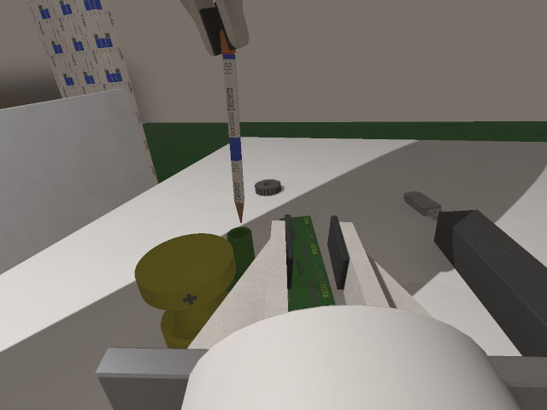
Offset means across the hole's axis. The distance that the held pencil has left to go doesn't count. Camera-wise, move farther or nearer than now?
Nearer
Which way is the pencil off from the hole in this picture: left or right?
right
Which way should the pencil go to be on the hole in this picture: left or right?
left
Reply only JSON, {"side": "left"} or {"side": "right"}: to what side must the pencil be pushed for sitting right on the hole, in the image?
{"side": "left"}
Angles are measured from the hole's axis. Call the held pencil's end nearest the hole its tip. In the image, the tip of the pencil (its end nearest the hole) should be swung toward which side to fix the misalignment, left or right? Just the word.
right
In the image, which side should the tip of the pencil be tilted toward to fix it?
Right
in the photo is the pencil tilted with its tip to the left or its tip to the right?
left
